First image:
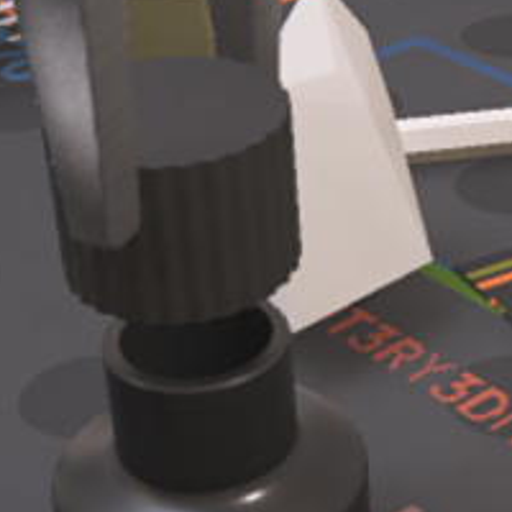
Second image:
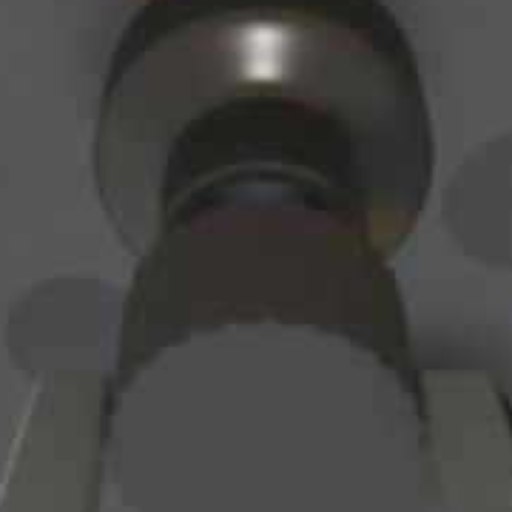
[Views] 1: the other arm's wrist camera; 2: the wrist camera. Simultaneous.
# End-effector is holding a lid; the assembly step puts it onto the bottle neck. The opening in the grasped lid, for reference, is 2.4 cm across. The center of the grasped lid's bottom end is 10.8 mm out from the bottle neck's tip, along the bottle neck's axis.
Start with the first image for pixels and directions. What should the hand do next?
It's lined up and straight, so guide it straight on.
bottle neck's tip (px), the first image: [196, 334]
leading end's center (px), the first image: [183, 259]
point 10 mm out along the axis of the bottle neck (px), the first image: [188, 264]
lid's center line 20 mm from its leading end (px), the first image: [166, 108]
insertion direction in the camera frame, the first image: [0.01, 0.85, 0.52]
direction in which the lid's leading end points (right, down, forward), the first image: [0.02, 0.85, 0.53]
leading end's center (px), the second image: [264, 321]
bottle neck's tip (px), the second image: [262, 259]
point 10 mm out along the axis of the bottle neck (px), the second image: [262, 313]
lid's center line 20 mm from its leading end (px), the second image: [264, 451]
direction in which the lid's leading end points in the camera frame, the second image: [0.00, -0.56, 0.83]
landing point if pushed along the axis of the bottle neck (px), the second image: [264, 263]
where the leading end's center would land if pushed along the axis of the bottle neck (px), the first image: [192, 334]
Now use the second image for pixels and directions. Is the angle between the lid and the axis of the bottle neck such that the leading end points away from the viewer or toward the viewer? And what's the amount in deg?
0 degrees
